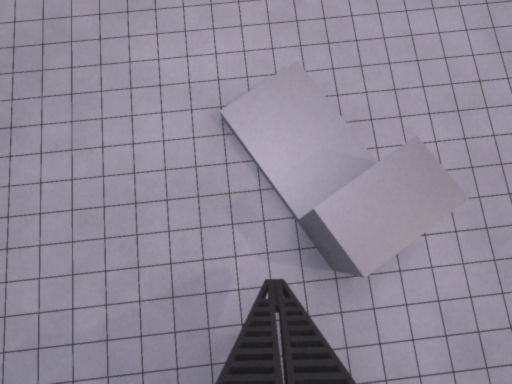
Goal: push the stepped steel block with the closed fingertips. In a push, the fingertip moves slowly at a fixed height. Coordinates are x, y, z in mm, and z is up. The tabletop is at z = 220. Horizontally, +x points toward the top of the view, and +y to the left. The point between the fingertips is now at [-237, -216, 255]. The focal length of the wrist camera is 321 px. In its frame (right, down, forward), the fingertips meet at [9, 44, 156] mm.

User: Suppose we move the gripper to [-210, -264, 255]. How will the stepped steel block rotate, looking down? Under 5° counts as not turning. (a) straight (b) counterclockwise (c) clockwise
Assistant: b

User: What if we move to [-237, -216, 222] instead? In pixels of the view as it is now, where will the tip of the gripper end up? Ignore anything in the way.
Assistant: [270, 277]

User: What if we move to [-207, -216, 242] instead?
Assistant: [272, 223]
